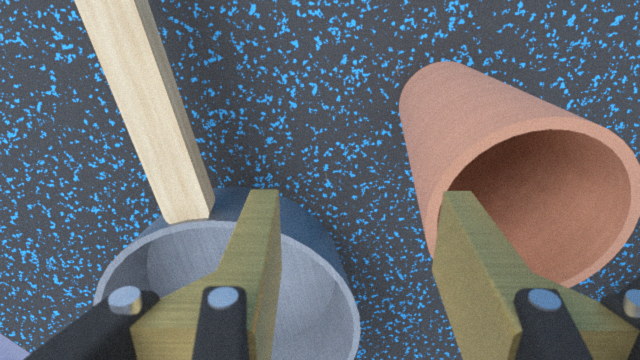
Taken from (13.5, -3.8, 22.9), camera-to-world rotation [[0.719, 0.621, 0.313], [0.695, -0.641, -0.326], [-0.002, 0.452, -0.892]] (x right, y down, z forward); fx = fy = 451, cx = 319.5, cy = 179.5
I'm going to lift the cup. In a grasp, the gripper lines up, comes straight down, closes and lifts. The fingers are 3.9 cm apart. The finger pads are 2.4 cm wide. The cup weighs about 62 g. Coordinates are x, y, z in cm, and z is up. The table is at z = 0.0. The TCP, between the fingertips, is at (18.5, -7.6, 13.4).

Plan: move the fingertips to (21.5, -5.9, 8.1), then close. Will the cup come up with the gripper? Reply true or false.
true

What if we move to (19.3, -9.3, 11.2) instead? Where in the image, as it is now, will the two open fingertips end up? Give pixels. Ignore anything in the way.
(268, 237) and (393, 238)

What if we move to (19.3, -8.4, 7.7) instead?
(294, 170) and (399, 171)

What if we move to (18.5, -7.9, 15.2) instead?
(264, 286) and (445, 288)

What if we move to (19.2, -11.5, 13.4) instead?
(205, 327) and (344, 328)

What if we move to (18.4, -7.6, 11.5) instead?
(282, 191) and (418, 192)

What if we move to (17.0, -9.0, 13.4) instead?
(199, 228) and (356, 229)
